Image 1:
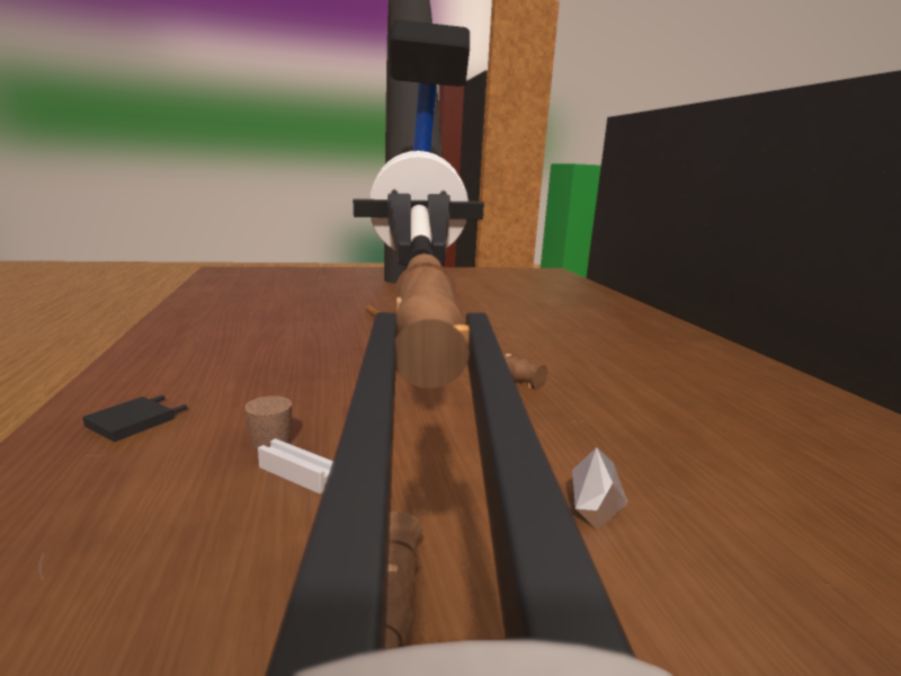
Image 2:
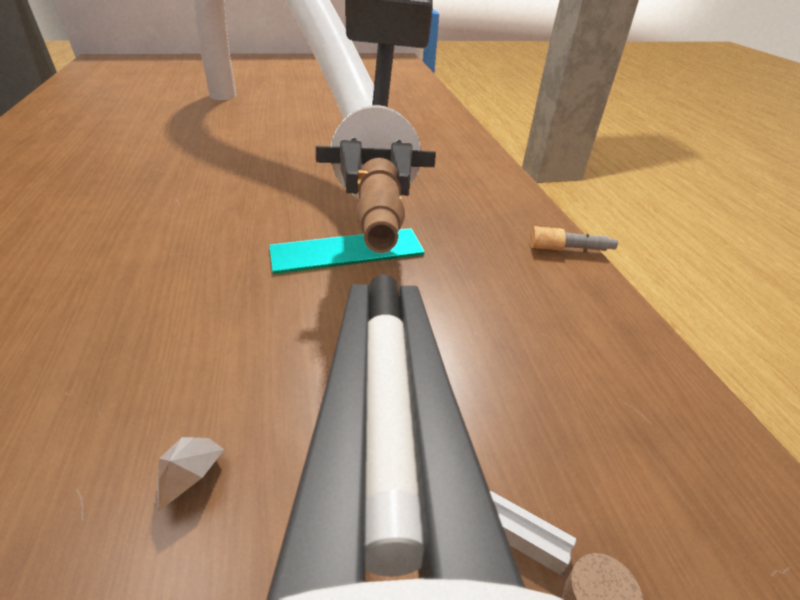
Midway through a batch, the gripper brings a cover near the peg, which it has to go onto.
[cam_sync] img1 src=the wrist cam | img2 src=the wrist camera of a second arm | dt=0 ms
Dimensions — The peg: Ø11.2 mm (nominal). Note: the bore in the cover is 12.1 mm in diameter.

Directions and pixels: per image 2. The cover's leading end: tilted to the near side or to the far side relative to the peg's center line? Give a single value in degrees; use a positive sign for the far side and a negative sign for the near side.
0.0
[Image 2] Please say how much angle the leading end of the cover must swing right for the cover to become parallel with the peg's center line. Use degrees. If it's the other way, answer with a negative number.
0.0
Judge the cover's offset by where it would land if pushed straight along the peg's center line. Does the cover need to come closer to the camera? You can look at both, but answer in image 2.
No.
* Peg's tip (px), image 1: [421, 260]
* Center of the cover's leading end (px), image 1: [424, 271]
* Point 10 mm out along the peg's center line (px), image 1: [422, 266]
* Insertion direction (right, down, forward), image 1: [-0.07, -0.44, 0.90]
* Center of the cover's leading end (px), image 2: [381, 237]
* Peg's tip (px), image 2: [383, 287]
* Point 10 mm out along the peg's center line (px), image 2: [383, 274]
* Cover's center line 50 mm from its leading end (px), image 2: [379, 196]
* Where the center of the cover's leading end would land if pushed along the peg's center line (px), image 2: [382, 275]
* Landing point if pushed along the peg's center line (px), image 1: [423, 250]
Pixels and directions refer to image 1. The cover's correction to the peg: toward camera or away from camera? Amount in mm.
Away from camera, 5.1 mm.
